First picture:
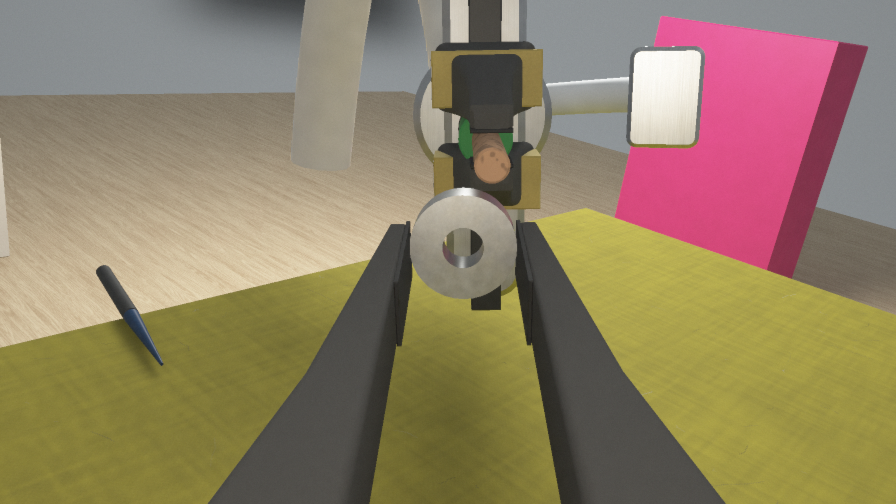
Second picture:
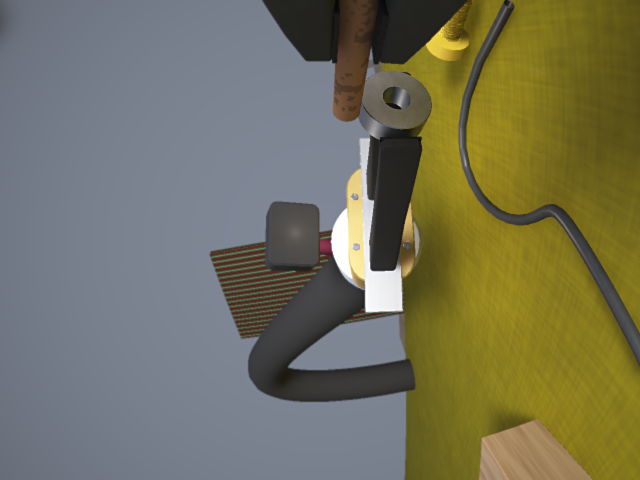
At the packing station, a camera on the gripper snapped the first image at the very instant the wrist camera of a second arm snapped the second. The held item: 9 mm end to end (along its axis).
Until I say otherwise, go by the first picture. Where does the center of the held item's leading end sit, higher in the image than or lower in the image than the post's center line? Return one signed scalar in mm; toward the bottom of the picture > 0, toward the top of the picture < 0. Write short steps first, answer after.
Leading end at (463, 237), post at (492, 166)
Gap along the axis ≈ 0.7 mm
Pushed straight on, it lands at (463, 236)
Its miss has a component of 70.9 px toward the bottom of the picture
Scale that way ≈ 4.37 px/mm
Offset = 70.9 / 4.37 = 16.2 mm
Final answer: 16.2
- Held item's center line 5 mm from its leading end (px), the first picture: (463, 243)
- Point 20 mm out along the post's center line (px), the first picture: (496, 182)
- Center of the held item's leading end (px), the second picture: (396, 97)
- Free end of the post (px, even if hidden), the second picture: (346, 111)
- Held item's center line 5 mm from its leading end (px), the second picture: (393, 106)
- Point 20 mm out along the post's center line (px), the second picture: (342, 144)
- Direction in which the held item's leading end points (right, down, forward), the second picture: [0.01, -0.23, -0.97]
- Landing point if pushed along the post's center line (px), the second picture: (397, 96)

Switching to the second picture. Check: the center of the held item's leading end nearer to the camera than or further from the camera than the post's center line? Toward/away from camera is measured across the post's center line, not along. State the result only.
Further

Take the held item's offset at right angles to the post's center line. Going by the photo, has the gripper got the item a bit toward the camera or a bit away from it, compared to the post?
A bit away from the camera, 10.2 mm.
